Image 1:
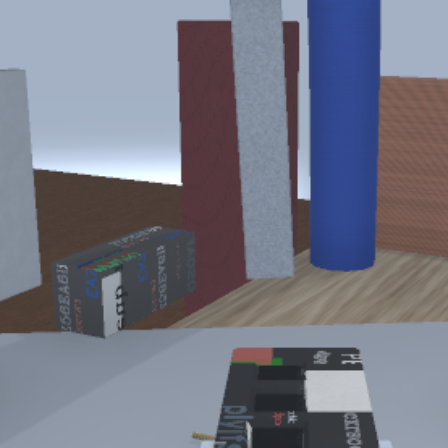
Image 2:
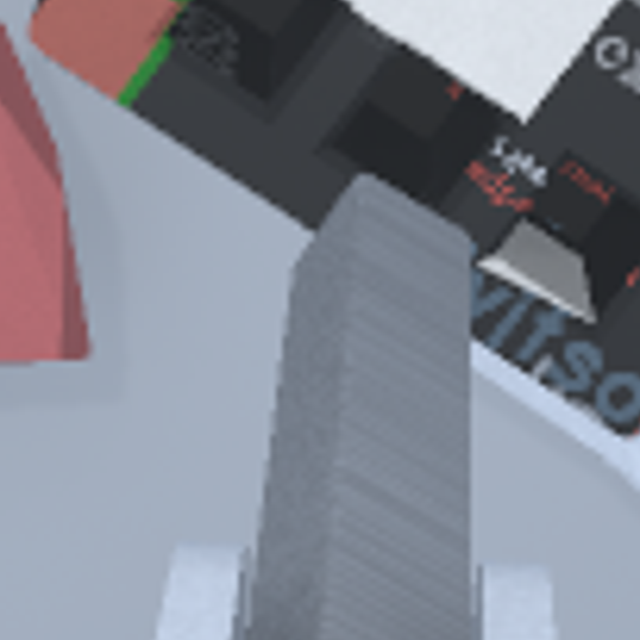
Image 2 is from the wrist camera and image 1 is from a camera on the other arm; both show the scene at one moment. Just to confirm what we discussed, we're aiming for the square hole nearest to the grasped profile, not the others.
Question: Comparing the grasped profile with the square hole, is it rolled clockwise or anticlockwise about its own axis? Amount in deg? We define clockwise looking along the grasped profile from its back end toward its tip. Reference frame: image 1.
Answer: 3° anticlockwise
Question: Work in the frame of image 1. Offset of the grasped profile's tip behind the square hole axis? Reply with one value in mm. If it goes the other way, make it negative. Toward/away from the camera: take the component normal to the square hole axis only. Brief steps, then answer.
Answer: Image 1: tip at [270, 271], square hole at [278, 398]
Image 2: tip at [381, 254], square hole at [418, 137]
Let g be the gap along the axis, d the offset away from image 1's camera, and s the offset to the right in image 1
s ≈ -1.6 mm
In image 1 it looks 26.7 mm out along the axis: 0.91 g + 0.4 d = 26.7
In image 2 it looks -3.3 mm across the axis (right is positive): -0.79 d + 0.61 s = -3.3
Solving: g = 28.0 mm, d = 2.9 mm
So: 2.9
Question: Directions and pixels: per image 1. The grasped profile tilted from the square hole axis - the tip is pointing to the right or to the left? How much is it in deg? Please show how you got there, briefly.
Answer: Tip at [270, 271]
50 mm back along its center line: [257, 30]
If it were straight, that would be at [268, 30]
The difference has a component of 11.3 px to the left
At about 5.0 px/mm, that's 11.3 / 5.0 = 2.3 mm
Its back end leans asin(2.3 / 50) = 3° that way, so its tip points to the right
So: 3° right
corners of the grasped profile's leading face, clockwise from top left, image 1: [246, 267], [292, 264], [294, 276], [246, 279]
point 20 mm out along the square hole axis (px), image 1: [277, 311]
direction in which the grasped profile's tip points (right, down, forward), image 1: [0.05, 0.97, 0.22]
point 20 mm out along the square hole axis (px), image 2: [423, 221]
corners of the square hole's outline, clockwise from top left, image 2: [404, 53], [506, 123], [432, 219], [330, 151]
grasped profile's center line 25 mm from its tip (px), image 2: [372, 400]
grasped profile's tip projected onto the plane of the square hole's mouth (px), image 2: [378, 133]
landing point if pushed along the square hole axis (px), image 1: [271, 393]
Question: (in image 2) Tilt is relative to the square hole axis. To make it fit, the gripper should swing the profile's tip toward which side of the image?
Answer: Left
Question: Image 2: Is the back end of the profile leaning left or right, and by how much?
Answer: Left, 2°
